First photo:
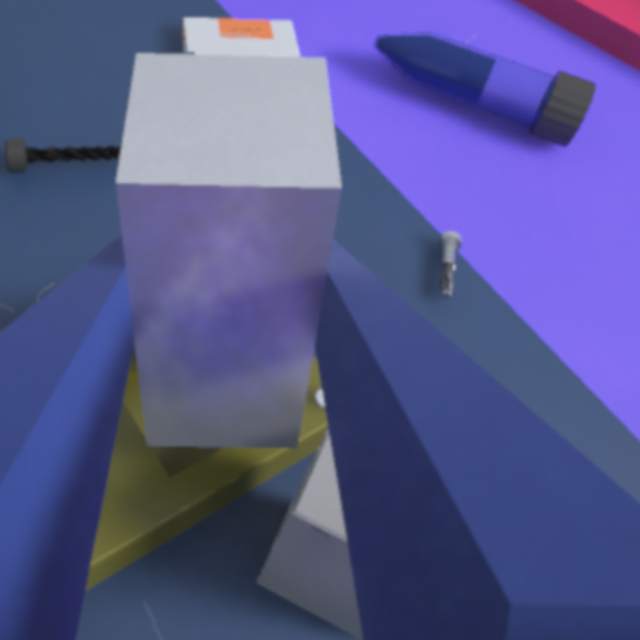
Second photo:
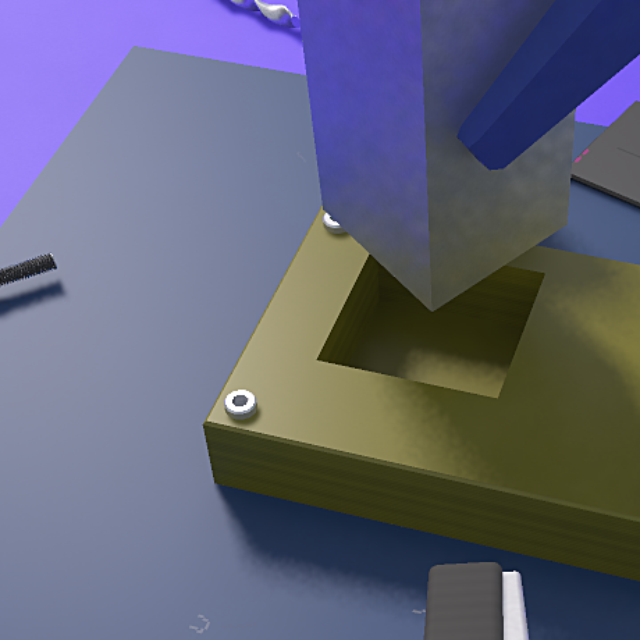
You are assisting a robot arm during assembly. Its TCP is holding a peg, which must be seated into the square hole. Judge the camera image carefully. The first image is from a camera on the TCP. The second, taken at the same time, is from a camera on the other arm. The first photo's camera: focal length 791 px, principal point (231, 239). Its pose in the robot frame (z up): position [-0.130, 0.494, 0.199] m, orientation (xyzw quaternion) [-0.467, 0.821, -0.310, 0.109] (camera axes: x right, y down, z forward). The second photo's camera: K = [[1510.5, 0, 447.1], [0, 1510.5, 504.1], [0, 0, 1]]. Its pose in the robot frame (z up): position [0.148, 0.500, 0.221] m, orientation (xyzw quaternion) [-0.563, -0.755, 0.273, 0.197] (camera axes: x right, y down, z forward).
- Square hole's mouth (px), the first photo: (194, 384)
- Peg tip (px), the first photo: (223, 382)
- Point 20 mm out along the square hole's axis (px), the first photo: (200, 345)
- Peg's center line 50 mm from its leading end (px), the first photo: (227, 236)
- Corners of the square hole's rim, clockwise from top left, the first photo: (99, 361), (216, 304), (290, 408), (169, 478)
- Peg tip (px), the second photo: (444, 216)
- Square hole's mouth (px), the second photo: (433, 315)
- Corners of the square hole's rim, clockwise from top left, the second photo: (375, 240), (545, 273), (497, 398), (316, 360)
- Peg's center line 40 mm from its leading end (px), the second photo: (440, 51)
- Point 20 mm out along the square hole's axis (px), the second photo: (431, 236)
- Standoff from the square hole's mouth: 16.7 mm
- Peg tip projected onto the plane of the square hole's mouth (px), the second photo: (445, 282)
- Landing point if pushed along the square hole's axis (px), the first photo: (216, 414)
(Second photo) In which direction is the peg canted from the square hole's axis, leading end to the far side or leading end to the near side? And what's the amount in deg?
Far side, 7.1°
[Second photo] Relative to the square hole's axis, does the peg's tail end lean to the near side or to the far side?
Near side
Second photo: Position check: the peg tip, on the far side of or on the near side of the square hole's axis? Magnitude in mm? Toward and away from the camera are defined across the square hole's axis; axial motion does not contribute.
Far side, 9.3 mm
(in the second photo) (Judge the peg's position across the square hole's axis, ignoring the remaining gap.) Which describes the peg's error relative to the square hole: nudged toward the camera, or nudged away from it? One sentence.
It's nudged away from the camera.
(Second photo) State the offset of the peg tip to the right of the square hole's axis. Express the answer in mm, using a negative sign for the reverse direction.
2.4
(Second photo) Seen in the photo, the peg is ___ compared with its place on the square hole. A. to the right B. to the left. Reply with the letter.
A
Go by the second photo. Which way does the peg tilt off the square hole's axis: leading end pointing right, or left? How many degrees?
Right, 0.5°
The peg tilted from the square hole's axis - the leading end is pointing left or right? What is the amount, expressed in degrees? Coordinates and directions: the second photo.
Right, 0.5°
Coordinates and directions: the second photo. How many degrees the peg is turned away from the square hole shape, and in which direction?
33.9° clockwise
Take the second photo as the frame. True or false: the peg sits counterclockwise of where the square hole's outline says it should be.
False.
